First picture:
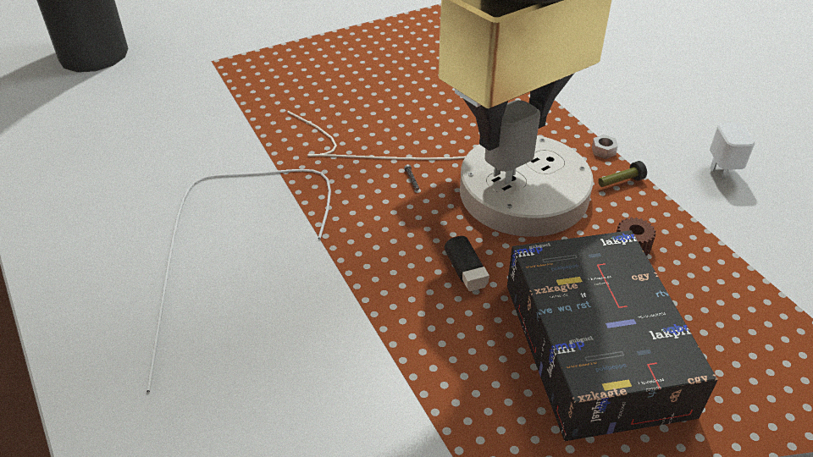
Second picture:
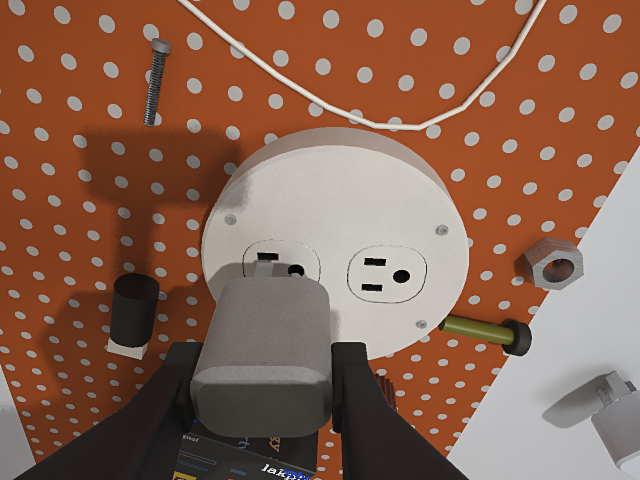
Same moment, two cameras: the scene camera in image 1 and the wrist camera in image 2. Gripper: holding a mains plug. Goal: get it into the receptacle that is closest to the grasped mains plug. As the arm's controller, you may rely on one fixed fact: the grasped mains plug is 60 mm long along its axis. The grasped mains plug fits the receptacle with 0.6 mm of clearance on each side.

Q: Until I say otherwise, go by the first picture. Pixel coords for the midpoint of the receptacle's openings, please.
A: [506, 181]

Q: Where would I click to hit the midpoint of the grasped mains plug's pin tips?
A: [507, 177]

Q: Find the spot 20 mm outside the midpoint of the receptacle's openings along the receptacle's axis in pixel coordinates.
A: [508, 161]

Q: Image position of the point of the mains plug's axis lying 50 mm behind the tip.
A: [513, 122]

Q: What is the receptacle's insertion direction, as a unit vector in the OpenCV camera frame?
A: [0.01, 0.72, 0.69]

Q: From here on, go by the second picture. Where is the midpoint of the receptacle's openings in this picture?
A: [281, 270]

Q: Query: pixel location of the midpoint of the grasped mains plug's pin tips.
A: [280, 277]

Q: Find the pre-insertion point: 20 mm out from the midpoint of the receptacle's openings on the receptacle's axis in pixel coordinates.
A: [274, 304]

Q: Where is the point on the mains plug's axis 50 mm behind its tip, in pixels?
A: [265, 379]

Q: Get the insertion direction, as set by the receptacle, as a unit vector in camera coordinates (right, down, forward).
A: [0.05, -0.54, 0.84]

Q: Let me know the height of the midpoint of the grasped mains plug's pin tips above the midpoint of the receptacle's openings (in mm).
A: 4 mm

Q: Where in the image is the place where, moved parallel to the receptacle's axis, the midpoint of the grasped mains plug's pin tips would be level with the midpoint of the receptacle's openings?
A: [281, 270]

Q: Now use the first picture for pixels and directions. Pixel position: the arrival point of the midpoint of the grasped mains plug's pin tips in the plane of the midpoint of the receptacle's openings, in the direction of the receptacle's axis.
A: [506, 181]

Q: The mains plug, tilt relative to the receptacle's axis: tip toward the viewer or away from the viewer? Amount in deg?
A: toward, 3°

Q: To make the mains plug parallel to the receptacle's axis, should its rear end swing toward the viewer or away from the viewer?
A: toward

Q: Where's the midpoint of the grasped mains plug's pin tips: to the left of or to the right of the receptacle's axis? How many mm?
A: 0 mm

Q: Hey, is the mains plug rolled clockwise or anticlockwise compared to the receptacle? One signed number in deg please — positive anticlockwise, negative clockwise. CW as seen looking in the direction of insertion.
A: 2

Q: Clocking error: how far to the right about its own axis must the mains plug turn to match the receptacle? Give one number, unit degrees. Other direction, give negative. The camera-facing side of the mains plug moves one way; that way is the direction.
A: -2
